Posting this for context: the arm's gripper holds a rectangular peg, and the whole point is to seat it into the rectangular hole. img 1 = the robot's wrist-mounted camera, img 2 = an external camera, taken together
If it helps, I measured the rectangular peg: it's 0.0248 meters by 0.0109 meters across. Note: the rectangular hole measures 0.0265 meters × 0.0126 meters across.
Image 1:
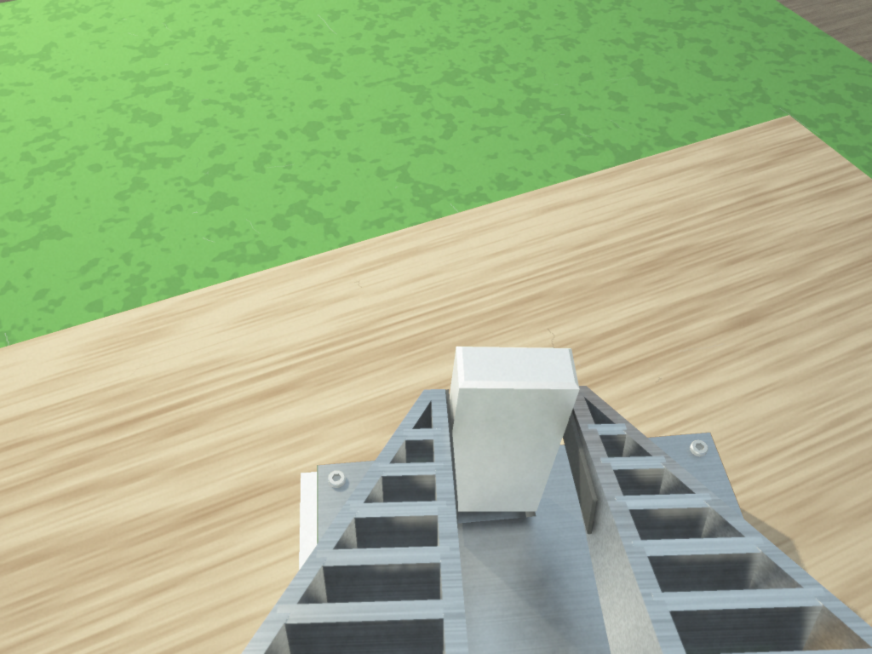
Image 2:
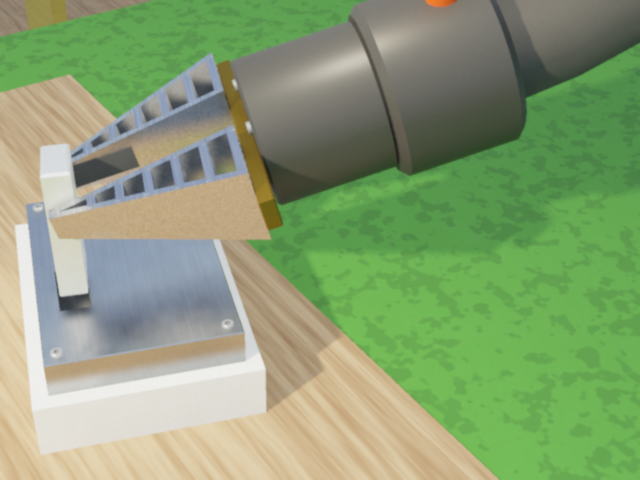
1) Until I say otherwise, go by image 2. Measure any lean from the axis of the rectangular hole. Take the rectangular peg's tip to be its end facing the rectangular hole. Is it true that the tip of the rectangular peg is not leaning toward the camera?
No
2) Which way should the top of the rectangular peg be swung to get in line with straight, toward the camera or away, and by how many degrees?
Toward the camera, 4°
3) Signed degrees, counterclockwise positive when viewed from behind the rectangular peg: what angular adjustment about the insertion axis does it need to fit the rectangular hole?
+4
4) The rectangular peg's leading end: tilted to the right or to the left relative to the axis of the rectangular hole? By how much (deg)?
1° right
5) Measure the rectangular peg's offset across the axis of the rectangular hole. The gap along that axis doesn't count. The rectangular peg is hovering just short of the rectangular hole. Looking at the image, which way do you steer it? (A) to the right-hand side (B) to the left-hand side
B
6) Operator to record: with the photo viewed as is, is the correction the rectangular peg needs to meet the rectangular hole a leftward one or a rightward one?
Leftward
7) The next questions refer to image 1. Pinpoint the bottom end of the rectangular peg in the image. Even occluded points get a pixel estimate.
[486, 494]
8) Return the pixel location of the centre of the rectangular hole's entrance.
[482, 499]
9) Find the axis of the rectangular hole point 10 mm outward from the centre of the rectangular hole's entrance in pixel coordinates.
[484, 480]
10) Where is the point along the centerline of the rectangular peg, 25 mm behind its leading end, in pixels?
[498, 442]
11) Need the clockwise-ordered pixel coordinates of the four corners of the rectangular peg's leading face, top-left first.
[442, 479], [527, 479], [531, 509], [443, 509]
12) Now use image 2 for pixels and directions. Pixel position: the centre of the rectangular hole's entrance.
[72, 288]
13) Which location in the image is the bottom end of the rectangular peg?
[73, 279]
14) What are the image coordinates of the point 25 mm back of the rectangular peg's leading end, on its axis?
[65, 226]
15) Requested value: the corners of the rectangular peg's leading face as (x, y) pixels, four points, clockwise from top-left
[62, 265], [84, 262], [85, 293], [63, 296]
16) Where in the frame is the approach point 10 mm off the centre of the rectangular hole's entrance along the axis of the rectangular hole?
[69, 268]
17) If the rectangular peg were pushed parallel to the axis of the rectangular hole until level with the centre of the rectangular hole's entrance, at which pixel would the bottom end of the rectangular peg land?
[75, 287]
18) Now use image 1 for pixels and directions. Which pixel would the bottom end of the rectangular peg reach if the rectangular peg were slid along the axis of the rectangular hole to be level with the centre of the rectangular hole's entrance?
[485, 501]
